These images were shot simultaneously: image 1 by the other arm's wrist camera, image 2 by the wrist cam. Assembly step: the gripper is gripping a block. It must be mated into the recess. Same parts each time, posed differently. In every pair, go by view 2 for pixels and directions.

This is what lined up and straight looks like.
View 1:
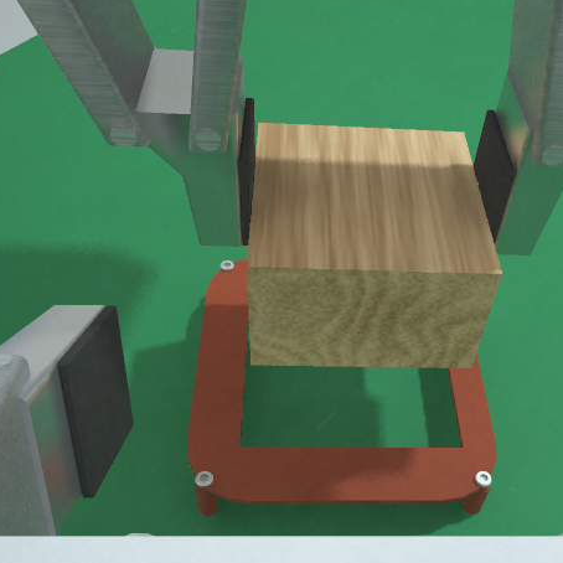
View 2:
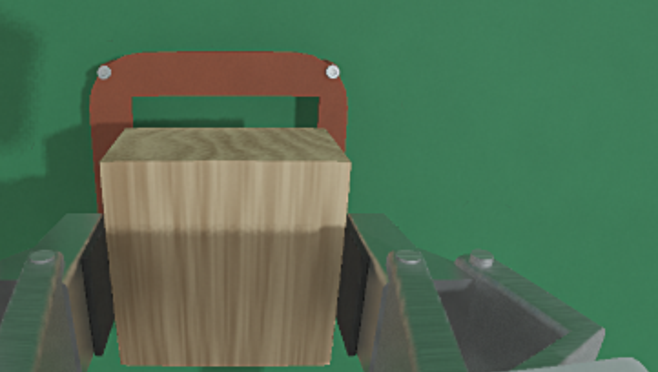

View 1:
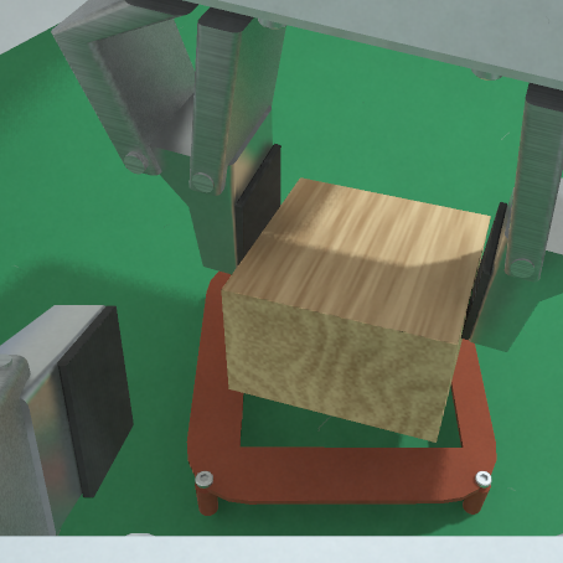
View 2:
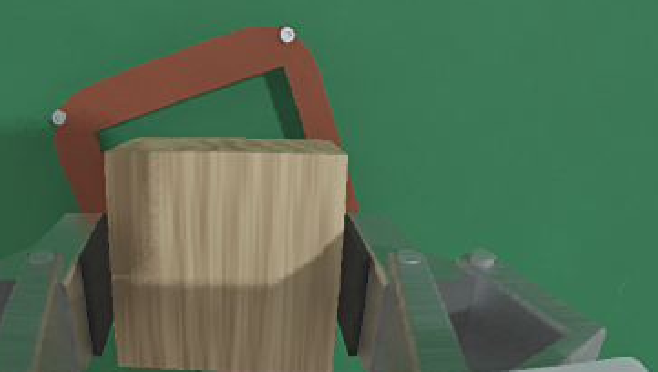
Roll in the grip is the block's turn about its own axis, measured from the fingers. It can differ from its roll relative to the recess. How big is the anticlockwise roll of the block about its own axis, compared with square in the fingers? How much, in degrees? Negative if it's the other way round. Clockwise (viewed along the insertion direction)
0
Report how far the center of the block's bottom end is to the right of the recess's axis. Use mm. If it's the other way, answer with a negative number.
4.0
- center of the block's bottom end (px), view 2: (231, 231)
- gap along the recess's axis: 15.4 mm

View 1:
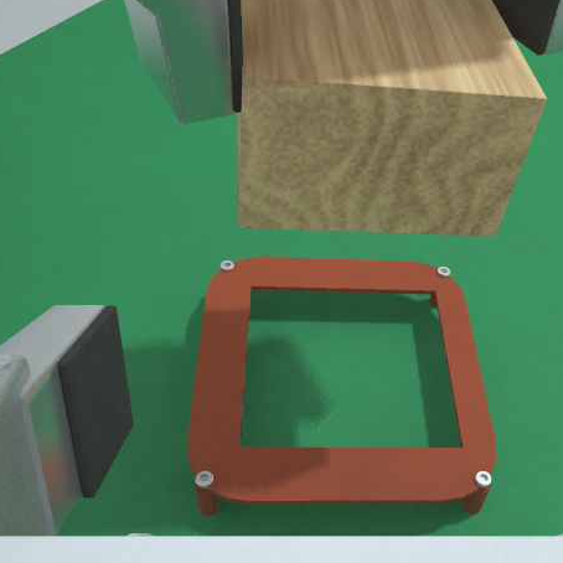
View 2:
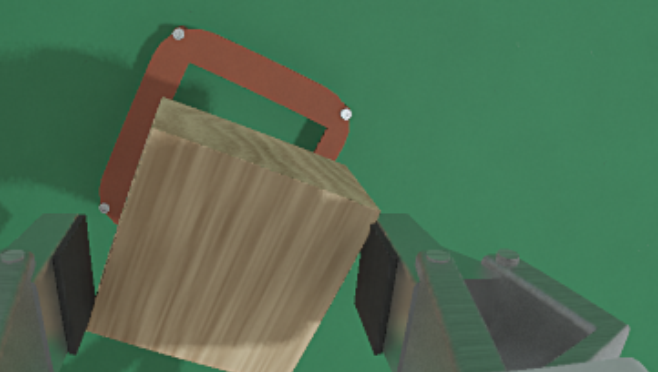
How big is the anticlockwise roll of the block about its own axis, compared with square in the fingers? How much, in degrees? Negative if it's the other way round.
-21
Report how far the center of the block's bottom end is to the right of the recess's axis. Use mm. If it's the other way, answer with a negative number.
-1.5
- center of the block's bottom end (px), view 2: (221, 217)
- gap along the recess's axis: 66.1 mm

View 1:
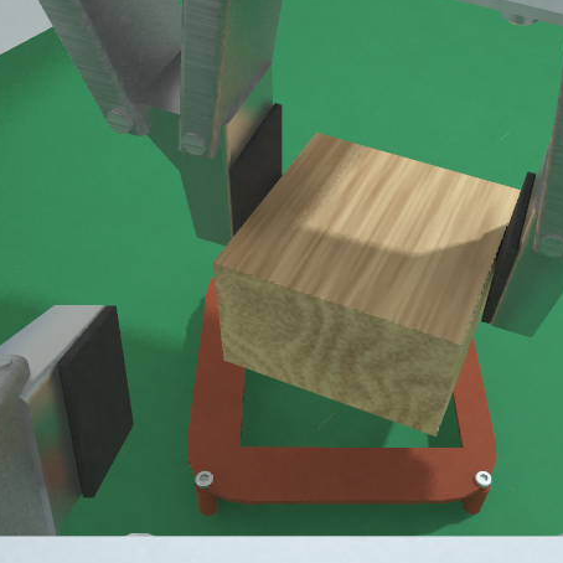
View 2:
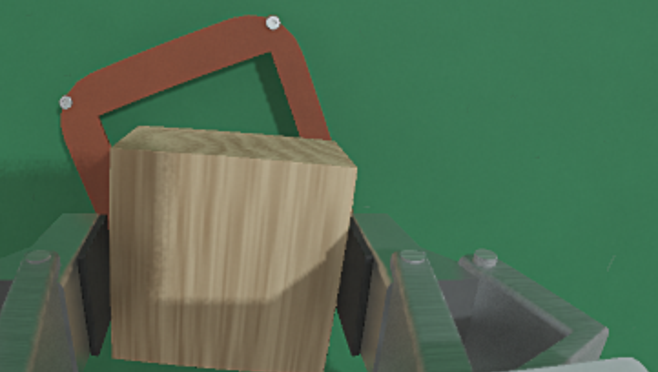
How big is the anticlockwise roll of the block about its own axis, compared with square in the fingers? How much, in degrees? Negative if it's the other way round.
-4
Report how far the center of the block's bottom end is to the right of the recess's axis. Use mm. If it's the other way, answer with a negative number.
5.5
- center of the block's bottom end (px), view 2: (229, 225)
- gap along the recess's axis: 28.6 mm
